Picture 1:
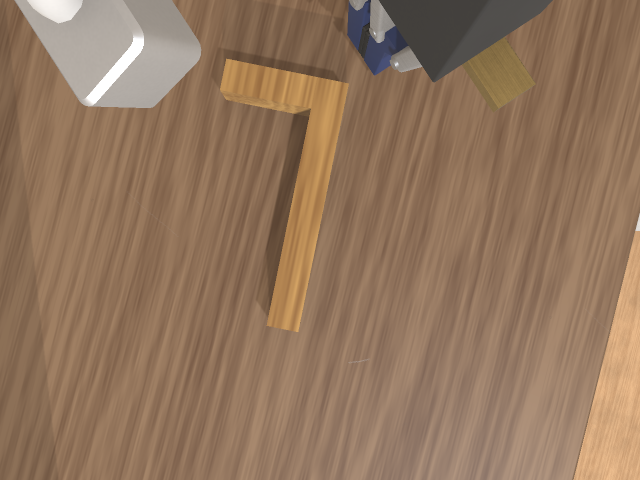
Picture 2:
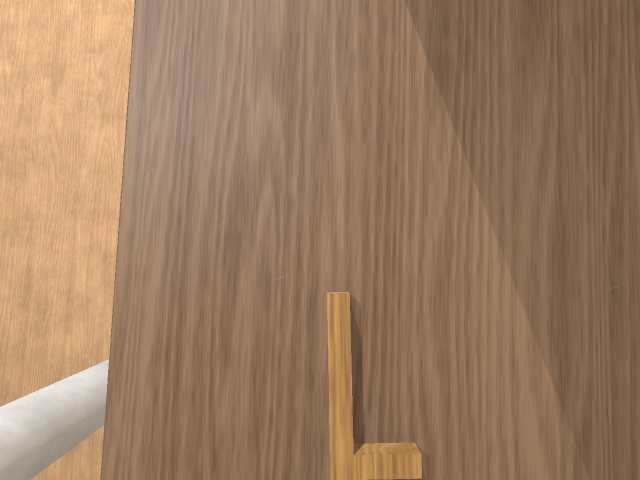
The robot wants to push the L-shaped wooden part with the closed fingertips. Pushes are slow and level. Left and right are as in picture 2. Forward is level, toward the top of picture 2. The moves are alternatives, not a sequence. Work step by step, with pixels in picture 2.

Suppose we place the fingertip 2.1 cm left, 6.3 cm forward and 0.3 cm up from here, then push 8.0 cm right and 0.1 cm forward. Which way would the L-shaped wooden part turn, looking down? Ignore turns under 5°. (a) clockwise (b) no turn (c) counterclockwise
Center of mass: (351, 402)
Path: (285, 413) to (406, 411)
Looking along the push, its line passes 0.6 cm right of the center of mass.
Pushing on the right turns it counterclockwise.
Answer: c

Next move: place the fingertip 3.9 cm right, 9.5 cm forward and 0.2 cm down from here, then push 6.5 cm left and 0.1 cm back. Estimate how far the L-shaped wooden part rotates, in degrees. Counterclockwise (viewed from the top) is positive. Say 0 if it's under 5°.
Center of mass: (351, 402)
Path: (373, 363) to (278, 365)
Looking along the push, its line passes 2.4 cm right of the center of mass.
Pushing on the right turns it counterclockwise.
Answer: 48

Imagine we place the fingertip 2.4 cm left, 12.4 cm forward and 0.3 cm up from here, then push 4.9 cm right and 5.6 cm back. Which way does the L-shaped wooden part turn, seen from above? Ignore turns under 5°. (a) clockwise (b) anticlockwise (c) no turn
Center of mass: (351, 402)
Path: (281, 320) to (354, 405)
The line of the push goes through the center of mass.
The fingertip meets that side 50° from head-on, so it slides along it, and the force ends up left of the center of mass.
That turns it clockwise.
Answer: a
